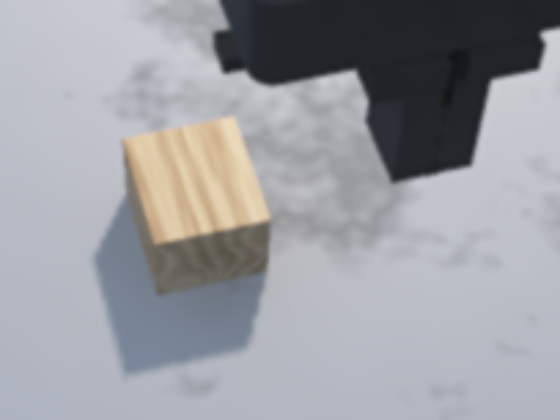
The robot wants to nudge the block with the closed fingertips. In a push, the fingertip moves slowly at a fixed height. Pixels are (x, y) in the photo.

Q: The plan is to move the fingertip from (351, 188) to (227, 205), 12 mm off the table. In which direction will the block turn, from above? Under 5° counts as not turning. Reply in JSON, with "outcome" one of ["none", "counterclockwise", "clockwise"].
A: {"outcome": "none"}
